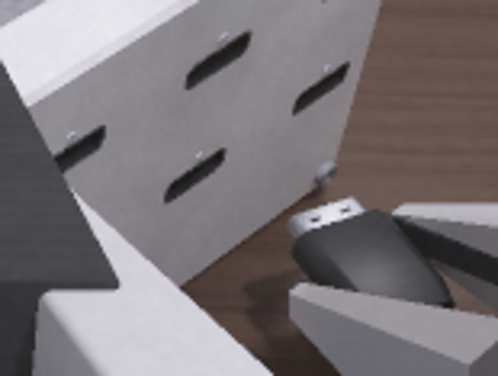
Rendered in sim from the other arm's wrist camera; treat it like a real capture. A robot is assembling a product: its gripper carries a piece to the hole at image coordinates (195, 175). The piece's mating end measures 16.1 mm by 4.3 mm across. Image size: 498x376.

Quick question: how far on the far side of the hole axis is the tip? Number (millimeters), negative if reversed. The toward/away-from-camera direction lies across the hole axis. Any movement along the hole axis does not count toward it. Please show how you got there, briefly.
Tip at [320, 212], hole at [195, 175]
Gap along the axis ≈ 14.8 mm
Pushed straight in, it lands at [264, 174]
Its miss has a component of 54.6 px away from the camera
Scale that way ≈ 1.86 px/mm
Offset = 54.6 / 1.86 = 29.4 mm
So: 29.4
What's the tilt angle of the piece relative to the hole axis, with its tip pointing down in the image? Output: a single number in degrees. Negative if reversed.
-14
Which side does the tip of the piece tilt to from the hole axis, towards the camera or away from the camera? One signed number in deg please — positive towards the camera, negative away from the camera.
-13
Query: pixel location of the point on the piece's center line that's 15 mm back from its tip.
[362, 262]
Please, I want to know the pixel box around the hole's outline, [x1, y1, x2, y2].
[164, 147, 225, 203]
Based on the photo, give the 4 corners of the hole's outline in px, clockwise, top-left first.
[168, 186], [225, 147], [221, 164], [164, 203]
